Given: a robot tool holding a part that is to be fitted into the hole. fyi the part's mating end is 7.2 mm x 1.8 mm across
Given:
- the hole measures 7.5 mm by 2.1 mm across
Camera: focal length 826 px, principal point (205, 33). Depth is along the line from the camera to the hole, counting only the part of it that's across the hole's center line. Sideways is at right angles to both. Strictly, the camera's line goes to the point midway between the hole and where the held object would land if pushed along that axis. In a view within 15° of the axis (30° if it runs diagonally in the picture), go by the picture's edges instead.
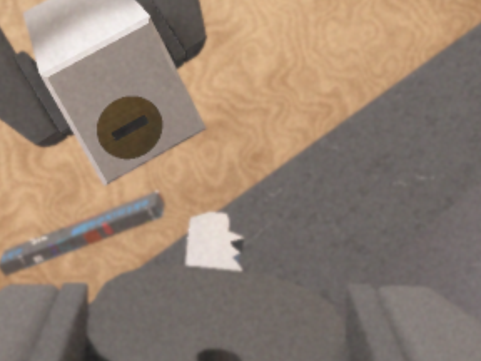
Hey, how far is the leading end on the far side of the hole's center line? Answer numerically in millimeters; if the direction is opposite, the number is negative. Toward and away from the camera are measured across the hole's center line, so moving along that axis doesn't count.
-6
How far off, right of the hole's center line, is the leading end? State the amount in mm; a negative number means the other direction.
5
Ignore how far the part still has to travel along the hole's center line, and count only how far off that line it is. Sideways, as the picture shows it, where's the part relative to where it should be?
Too far right
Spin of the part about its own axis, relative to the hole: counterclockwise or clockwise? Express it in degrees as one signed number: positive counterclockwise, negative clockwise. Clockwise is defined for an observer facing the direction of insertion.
-32.3
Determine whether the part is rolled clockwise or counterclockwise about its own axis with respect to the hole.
clockwise
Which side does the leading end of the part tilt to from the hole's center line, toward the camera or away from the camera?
away
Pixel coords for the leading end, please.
(217, 219)
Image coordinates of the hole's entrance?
(129, 127)
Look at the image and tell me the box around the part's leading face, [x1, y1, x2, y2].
[208, 212, 226, 227]
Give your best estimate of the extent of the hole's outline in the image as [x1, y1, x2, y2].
[110, 114, 149, 141]
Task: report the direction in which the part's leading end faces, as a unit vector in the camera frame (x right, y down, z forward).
[0.01, -0.13, 0.99]
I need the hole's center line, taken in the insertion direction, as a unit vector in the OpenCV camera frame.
[-0.27, -0.24, 0.93]
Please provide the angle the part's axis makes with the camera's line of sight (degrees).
20.0°
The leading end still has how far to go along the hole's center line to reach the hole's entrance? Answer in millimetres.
55 mm
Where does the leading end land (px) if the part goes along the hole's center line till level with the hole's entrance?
(137, 90)
